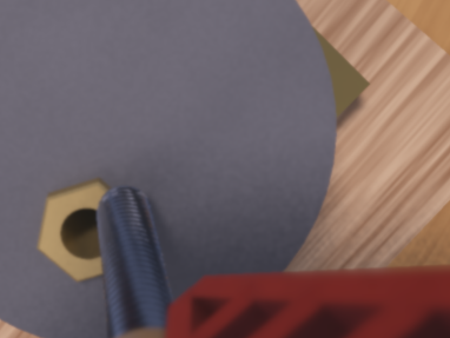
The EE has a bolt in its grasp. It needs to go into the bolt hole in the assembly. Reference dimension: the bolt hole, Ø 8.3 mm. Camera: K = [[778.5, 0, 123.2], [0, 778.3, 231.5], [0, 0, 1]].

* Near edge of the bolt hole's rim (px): [90, 208]
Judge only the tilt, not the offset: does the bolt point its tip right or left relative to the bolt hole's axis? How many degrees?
Left, 5 deg
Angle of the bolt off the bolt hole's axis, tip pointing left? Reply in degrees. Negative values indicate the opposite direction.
+5
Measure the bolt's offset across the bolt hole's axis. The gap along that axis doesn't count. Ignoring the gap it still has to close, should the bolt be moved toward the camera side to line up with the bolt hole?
No
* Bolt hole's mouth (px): [87, 233]
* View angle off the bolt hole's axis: 19 deg
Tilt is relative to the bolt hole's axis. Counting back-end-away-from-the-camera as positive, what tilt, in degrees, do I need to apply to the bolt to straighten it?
-7 degrees
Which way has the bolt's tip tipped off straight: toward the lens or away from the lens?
Toward the lens, by 7°.
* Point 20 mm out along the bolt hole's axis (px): [78, 283]
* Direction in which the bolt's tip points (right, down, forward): [-0.06, -0.43, 0.90]
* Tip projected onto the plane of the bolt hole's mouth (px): [123, 203]
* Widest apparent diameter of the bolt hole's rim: 55 px
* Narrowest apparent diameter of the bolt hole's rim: 51 px
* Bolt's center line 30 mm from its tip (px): [140, 317]
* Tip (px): [123, 209]
